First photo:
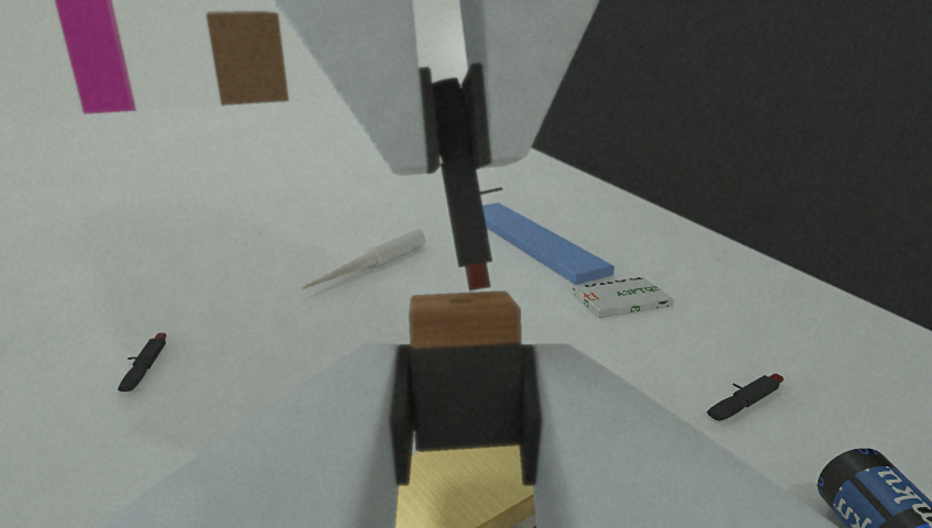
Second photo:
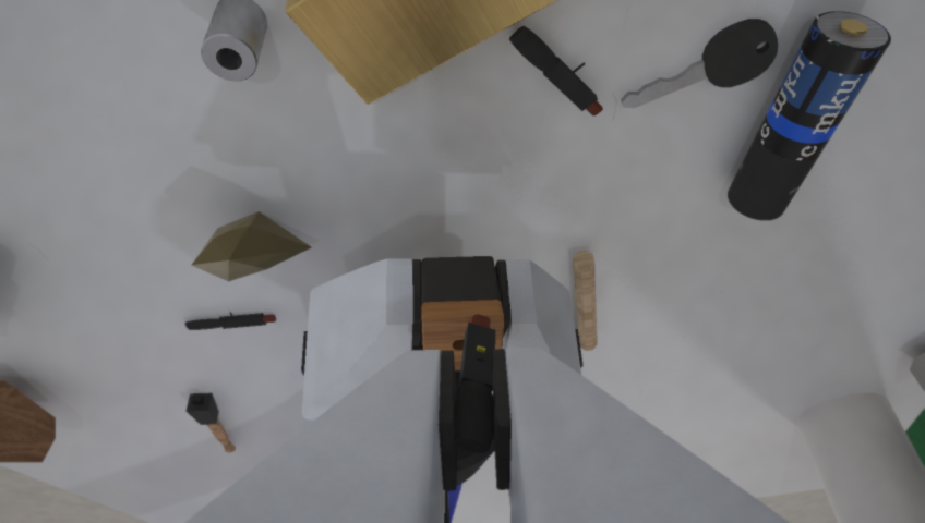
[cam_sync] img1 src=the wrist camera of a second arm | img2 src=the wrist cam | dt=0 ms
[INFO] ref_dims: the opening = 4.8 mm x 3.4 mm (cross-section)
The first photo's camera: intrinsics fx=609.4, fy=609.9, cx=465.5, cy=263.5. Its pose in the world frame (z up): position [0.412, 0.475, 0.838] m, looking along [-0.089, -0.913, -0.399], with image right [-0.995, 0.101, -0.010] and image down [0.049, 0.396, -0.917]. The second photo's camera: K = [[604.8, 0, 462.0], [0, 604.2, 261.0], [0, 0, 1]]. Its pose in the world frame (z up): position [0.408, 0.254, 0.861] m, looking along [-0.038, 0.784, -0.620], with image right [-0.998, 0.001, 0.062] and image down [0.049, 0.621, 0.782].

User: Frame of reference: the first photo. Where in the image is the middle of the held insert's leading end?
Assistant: [480, 289]
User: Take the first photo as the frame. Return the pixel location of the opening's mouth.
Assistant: [462, 300]
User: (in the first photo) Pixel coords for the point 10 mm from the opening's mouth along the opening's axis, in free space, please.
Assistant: [459, 245]
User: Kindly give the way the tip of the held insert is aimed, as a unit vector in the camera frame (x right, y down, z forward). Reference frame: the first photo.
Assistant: [0.17, 0.98, -0.05]
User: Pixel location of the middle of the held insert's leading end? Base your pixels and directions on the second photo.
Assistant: [481, 320]
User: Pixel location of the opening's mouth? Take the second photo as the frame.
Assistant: [463, 345]
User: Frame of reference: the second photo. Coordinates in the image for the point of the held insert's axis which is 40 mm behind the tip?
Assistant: [472, 440]
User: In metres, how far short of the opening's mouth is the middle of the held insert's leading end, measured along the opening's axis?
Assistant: 0.001 m
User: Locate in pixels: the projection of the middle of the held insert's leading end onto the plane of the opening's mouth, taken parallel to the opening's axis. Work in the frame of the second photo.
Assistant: [480, 318]
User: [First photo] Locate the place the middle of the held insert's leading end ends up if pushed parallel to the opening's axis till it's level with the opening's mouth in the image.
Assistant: [480, 291]
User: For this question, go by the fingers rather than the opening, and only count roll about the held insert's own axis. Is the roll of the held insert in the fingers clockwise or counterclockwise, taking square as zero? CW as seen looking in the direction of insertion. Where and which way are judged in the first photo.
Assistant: clockwise
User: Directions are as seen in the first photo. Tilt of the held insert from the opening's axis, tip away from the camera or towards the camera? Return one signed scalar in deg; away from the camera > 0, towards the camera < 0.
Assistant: -11
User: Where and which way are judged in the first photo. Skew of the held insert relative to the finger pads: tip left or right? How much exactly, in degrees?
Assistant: right, 4°
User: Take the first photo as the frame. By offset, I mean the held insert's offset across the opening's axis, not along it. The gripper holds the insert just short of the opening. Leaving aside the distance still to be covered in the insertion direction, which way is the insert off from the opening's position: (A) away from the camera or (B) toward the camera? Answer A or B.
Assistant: A
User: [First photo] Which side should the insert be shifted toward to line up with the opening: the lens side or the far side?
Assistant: the lens side
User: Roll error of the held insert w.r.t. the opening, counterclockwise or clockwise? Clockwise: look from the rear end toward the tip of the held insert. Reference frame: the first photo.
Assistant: clockwise
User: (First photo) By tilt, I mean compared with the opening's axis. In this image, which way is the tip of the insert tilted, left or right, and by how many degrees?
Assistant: Right, 8 degrees
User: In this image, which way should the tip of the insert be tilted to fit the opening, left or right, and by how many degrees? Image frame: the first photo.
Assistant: Left, 8 degrees
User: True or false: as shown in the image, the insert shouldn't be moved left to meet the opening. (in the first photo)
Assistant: False
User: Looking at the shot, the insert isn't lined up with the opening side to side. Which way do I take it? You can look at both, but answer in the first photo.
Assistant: Left
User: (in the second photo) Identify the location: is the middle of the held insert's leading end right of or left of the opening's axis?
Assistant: right
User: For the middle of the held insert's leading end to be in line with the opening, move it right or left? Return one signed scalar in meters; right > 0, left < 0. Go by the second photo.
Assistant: -0.005
